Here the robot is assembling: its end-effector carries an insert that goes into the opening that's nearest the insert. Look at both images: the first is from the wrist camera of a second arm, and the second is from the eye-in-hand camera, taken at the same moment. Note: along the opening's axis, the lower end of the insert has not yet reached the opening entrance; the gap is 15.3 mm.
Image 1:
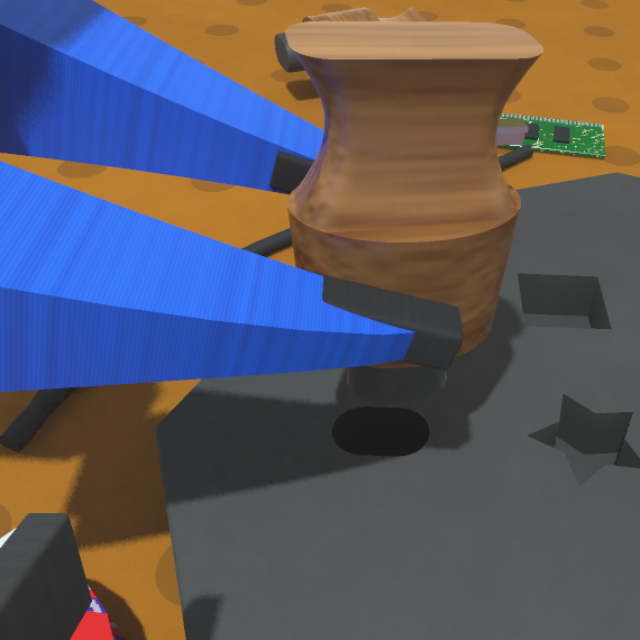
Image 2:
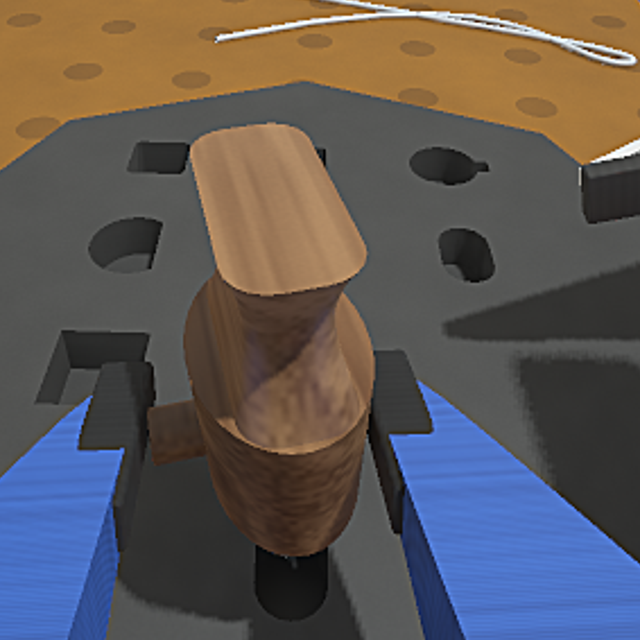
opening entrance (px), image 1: (381, 430)
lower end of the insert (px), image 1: (397, 380)
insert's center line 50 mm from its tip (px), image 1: (408, 175)
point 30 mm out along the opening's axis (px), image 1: (380, 335)
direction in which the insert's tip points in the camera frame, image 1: [-0.08, 0.78, 0.62]
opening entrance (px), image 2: (291, 562)
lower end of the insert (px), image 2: (284, 504)
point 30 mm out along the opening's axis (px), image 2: (294, 478)
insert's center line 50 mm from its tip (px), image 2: (275, 319)
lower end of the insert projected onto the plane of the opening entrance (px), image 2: (283, 545)
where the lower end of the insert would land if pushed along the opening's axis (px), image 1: (396, 425)
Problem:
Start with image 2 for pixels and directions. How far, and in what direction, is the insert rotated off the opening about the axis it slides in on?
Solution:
15 degrees counterclockwise
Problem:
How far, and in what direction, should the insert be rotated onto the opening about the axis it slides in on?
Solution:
15 degrees clockwise
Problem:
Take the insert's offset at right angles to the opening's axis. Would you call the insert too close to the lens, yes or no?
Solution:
No
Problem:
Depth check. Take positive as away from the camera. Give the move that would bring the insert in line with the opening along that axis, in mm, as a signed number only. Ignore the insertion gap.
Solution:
-4
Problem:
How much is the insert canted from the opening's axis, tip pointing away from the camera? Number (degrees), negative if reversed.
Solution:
-2
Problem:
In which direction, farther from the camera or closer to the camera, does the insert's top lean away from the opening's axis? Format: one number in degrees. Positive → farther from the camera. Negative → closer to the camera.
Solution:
2
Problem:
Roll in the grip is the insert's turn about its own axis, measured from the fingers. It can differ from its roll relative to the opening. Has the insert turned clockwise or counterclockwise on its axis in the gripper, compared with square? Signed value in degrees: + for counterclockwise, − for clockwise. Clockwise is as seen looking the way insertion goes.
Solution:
10
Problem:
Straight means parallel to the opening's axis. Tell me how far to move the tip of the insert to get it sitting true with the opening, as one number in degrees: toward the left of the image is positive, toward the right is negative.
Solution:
3°
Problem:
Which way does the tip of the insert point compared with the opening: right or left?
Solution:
Right
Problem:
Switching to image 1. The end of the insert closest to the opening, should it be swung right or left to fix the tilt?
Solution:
It should be swung right.
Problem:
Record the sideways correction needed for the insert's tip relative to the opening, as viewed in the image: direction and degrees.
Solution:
Right, 2°
